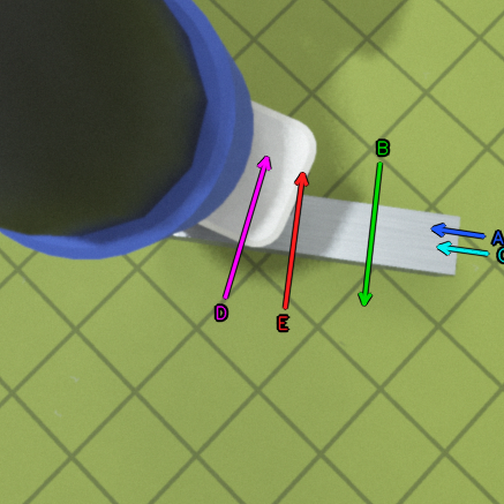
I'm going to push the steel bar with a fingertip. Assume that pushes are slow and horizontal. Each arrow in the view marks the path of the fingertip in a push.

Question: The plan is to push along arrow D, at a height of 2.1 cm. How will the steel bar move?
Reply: It slides, and turns clockwise by about 40° (seen from above).
